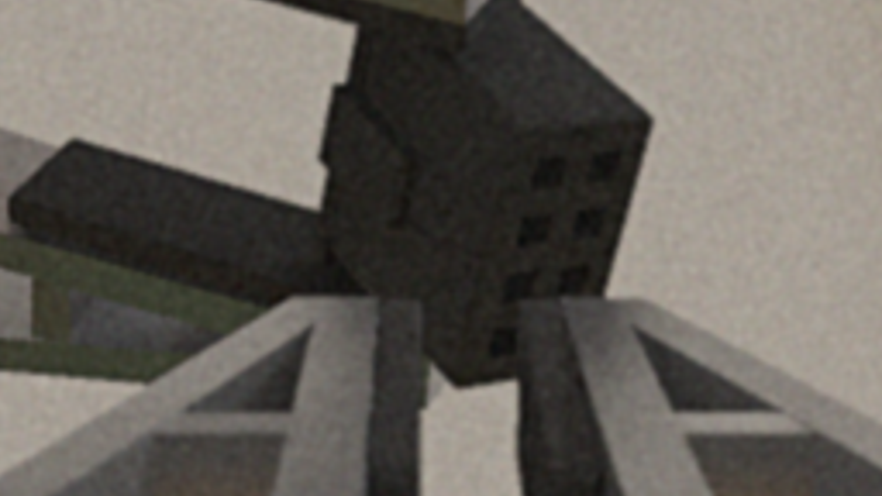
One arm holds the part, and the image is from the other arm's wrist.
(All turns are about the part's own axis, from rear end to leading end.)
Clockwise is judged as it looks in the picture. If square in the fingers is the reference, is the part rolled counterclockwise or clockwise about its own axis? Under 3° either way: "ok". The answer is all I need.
Clockwise
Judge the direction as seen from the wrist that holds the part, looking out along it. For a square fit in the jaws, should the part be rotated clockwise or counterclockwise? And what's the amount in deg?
Clockwise, 8°
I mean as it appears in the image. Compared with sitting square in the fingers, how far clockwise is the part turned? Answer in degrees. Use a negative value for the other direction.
8
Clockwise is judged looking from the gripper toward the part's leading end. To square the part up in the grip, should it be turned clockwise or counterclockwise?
Clockwise
